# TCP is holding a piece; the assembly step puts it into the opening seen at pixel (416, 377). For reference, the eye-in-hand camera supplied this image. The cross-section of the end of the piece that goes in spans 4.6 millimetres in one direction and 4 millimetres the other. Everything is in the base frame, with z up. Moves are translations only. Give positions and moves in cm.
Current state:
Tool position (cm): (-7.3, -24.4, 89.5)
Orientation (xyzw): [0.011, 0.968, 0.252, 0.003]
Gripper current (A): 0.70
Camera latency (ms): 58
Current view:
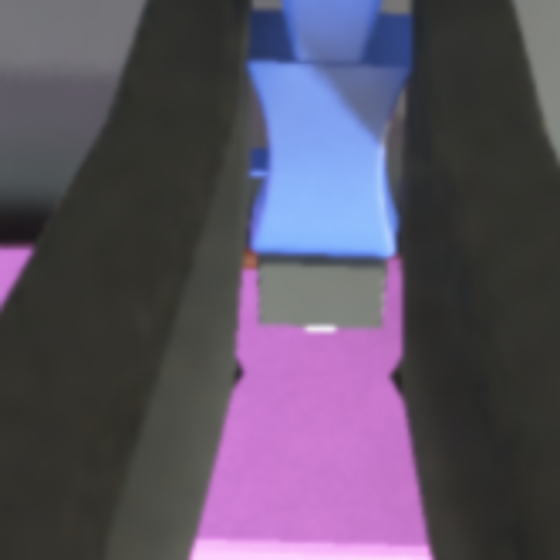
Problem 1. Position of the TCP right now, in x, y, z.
(-7.3, -24.4, 89.5)

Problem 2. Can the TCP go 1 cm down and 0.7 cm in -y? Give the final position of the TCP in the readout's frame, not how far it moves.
(-7.3, -25.1, 88.5)
